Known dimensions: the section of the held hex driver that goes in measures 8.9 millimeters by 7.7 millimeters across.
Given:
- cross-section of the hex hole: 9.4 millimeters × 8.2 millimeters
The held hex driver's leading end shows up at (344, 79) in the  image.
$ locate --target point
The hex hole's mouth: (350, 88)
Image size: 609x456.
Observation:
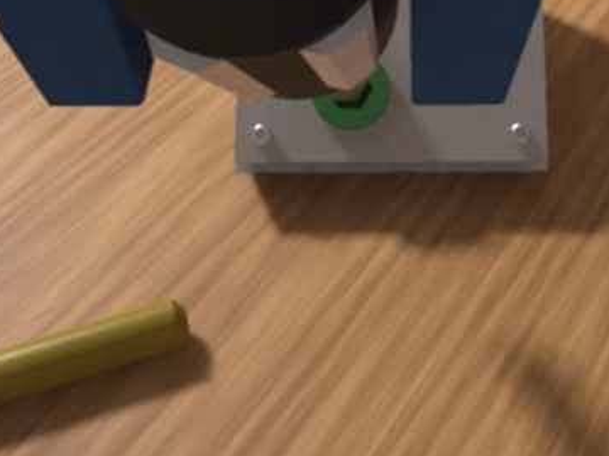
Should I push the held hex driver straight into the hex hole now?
Yes. It's lined up and straight, so guide it straight in.
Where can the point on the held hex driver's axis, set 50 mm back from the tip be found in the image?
(324, 44)
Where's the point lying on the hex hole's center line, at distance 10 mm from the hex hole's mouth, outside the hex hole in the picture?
(347, 83)
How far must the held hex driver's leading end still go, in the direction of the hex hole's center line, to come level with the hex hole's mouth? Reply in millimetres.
Unclear from nearly end-on: roughly 3 to 23 mm. A side view would help.
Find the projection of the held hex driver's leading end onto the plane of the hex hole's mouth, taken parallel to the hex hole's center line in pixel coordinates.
(349, 87)
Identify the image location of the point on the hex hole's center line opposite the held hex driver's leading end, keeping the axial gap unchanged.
(345, 80)
